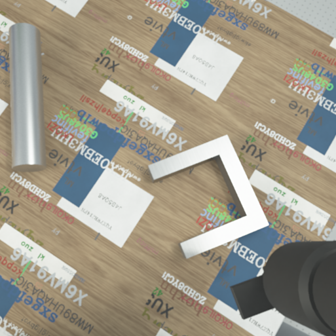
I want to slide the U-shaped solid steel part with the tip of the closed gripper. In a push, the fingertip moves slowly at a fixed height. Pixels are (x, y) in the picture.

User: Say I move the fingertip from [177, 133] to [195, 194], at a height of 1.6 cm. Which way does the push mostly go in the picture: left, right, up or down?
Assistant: down

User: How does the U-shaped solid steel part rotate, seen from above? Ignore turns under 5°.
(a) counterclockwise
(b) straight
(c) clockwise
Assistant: a
